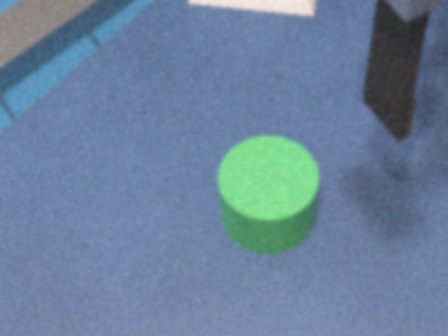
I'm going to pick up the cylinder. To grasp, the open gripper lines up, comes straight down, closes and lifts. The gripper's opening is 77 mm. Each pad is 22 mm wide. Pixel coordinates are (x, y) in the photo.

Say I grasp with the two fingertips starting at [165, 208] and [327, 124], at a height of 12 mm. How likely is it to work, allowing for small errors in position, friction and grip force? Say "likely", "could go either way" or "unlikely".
could go either way
